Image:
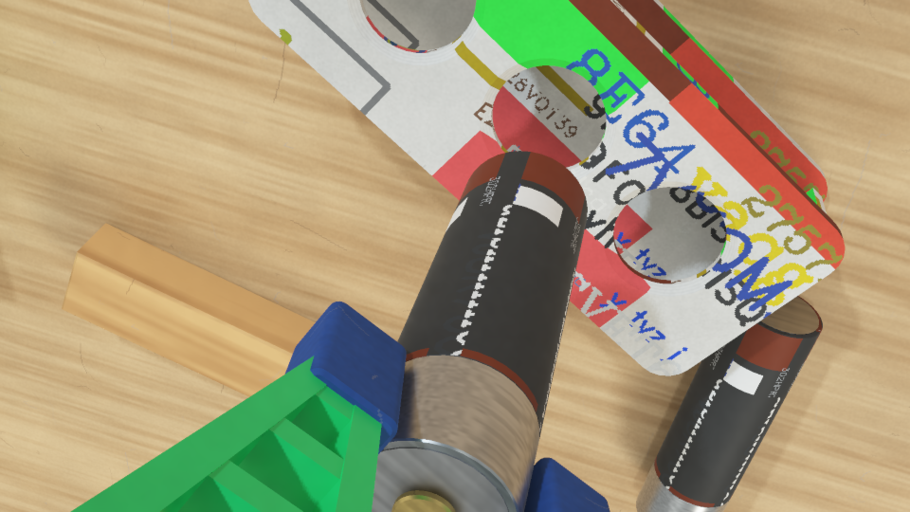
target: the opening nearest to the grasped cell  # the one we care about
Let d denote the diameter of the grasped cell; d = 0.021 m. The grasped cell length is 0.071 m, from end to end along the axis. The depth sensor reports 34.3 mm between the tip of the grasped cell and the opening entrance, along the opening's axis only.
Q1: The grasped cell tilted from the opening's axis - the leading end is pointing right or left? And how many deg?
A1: right, 1 deg
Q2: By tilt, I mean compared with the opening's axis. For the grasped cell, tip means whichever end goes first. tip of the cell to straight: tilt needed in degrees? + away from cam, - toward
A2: +2°
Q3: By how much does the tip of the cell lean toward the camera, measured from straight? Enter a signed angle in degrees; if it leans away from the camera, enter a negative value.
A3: 2°
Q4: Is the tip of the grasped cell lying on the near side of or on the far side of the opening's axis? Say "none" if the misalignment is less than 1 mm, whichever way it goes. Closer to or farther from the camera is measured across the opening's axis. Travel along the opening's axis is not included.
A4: none
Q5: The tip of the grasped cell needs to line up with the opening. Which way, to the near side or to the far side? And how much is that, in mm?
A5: 0 mm
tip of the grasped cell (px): (525, 206)
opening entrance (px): (547, 124)
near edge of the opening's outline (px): (561, 70)
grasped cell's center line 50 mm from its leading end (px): (463, 397)
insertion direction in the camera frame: [0.18, -0.50, 0.85]
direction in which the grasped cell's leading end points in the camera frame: [0.21, -0.52, 0.82]
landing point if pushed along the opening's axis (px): (546, 126)
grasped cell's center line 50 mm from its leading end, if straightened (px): (476, 389)
